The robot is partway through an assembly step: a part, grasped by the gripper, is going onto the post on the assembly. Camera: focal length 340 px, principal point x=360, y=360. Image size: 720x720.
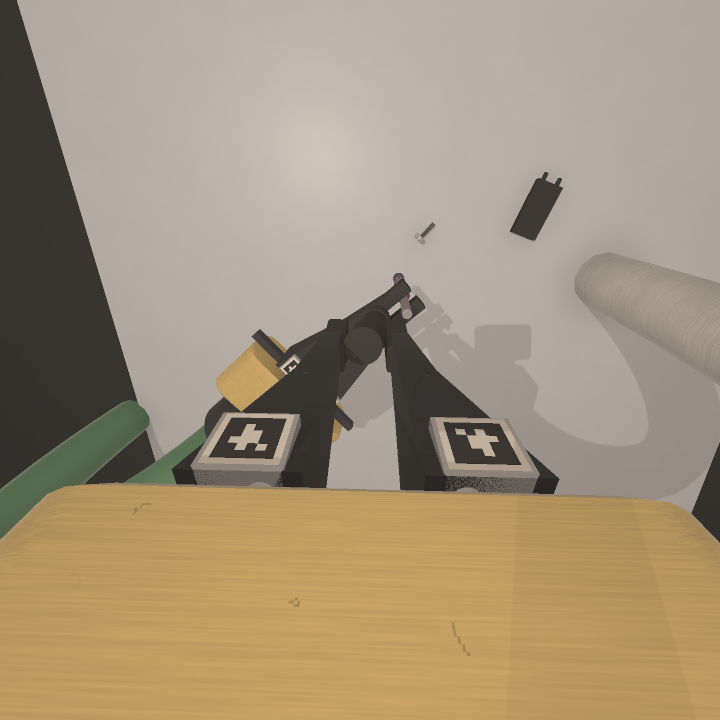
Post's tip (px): x=407, y=314
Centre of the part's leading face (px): x=377, y=317
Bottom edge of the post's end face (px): x=406, y=319
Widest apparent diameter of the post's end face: 10 px
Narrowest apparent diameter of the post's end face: 10 px
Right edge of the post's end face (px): x=412, y=314
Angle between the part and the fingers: 13°
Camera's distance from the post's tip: 22.1 cm
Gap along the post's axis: 1.9 mm
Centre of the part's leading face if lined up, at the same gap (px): x=407, y=315

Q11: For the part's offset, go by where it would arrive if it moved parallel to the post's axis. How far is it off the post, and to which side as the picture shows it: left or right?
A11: 19.1 mm to the left

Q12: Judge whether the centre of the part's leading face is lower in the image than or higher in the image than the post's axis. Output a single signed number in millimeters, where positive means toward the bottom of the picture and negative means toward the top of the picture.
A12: +2.2

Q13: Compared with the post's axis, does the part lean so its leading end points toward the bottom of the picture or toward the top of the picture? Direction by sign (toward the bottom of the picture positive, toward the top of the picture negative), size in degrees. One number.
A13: +6

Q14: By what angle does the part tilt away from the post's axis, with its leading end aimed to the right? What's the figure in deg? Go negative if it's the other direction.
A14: +3

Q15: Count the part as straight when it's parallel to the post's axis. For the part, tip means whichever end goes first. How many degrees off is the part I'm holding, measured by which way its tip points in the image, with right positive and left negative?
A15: 3°
